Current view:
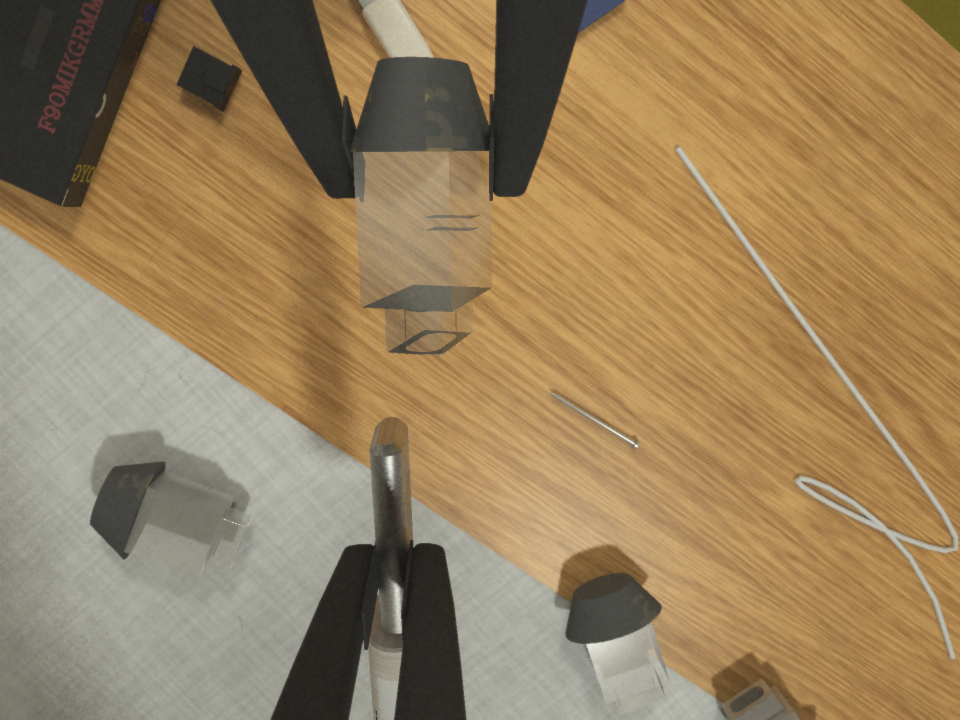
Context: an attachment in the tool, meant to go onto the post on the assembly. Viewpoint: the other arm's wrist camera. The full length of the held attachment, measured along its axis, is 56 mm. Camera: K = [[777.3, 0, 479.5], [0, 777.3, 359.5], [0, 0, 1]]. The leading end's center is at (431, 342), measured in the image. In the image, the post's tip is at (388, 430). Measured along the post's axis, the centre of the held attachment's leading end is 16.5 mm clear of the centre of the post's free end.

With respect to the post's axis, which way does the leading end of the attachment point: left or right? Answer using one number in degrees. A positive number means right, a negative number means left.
-1
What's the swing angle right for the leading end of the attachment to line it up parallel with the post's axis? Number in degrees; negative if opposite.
+1
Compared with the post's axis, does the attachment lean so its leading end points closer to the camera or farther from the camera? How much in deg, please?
closer, 6°
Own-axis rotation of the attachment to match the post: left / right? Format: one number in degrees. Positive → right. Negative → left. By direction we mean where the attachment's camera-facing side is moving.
+17
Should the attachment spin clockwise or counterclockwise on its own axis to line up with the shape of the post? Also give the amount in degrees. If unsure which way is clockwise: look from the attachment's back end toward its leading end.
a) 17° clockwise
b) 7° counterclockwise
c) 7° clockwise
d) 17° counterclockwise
d
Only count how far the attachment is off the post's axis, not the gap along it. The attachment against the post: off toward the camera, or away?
away
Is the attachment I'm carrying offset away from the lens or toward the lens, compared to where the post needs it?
It's offset away from the lens.
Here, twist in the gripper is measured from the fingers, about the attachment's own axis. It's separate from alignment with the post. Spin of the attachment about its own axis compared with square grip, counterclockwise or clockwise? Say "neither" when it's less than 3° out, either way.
clockwise
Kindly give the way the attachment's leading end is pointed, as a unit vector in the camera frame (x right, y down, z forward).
[0.01, 0.97, 0.26]
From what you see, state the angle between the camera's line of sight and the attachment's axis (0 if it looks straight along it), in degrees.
76°
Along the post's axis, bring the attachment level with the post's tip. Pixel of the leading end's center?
(434, 411)
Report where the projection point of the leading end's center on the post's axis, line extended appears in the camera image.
(384, 357)
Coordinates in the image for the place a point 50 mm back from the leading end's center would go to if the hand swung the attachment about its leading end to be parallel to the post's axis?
(423, 97)
